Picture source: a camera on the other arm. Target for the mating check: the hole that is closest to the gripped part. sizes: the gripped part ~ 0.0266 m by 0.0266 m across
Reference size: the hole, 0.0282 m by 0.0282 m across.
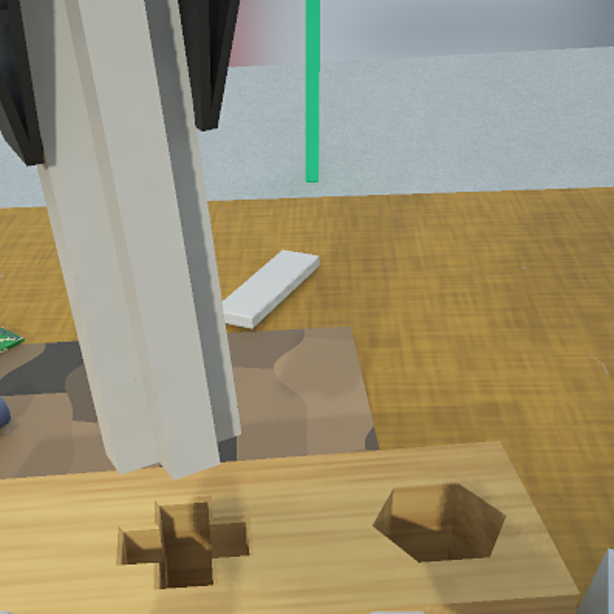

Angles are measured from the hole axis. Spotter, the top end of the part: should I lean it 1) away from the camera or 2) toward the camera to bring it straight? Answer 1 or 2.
2
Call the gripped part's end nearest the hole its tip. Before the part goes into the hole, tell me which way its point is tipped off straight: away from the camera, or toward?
Toward
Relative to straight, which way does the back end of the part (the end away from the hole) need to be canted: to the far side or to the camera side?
Camera side
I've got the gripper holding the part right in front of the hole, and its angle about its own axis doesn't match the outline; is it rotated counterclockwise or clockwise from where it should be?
It's rotated 21° counterclockwise from where it should be.
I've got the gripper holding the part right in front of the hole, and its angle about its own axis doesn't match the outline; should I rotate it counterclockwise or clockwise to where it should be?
Rotate it 21° clockwise.
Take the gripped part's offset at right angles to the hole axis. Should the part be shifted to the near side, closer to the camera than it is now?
Yes
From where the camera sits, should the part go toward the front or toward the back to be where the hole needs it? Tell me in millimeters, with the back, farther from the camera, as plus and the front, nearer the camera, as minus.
-0.9 mm
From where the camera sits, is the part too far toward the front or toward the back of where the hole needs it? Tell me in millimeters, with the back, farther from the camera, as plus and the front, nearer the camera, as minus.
+0.9 mm
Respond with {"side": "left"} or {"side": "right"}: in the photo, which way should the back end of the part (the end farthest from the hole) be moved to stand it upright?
{"side": "right"}
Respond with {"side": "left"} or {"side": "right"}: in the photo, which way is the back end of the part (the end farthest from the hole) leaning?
{"side": "left"}
